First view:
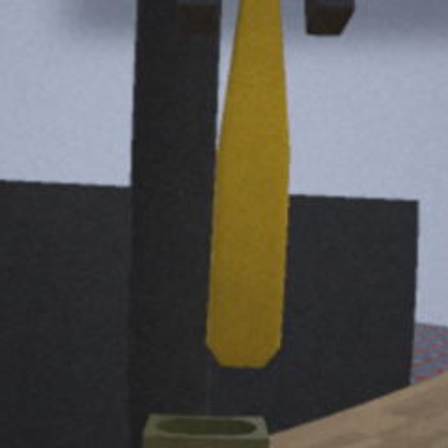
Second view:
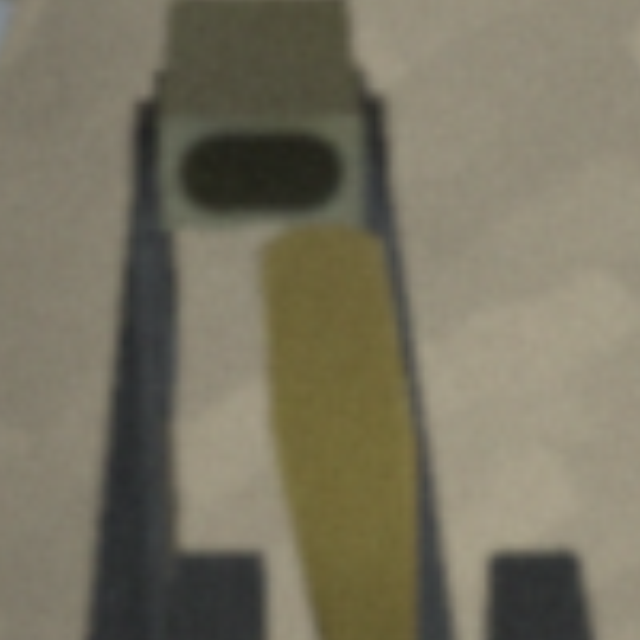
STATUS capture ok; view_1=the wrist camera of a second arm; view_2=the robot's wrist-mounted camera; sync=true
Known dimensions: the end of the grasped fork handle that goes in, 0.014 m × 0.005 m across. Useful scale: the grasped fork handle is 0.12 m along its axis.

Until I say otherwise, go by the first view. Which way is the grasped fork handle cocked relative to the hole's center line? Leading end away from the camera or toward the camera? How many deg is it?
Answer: Away, 1.5°
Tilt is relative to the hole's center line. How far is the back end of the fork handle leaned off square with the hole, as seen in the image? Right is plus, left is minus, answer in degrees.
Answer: 1.7°
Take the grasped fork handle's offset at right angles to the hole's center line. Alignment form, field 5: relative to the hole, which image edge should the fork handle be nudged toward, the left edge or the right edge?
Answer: Left edge
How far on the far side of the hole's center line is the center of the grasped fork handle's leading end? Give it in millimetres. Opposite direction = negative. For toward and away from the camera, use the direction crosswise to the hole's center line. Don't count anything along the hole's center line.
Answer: -1
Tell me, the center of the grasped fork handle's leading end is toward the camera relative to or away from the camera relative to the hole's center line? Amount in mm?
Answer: Toward, 1 mm
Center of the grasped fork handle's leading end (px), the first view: (241, 365)
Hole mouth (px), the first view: (206, 426)
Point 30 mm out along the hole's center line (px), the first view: (210, 275)
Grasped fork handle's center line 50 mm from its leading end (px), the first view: (255, 103)
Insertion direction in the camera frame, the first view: [-0.03, 0.99, -0.11]
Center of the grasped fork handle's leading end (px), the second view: (319, 236)
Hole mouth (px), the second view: (260, 174)
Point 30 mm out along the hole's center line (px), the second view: (262, 300)
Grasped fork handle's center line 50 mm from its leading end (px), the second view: (350, 501)
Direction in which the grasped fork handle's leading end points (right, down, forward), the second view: [-0.03, -0.55, 0.84]
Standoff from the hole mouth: 13 mm
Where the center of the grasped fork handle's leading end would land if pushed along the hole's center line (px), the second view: (315, 184)
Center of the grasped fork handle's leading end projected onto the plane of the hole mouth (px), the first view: (239, 429)
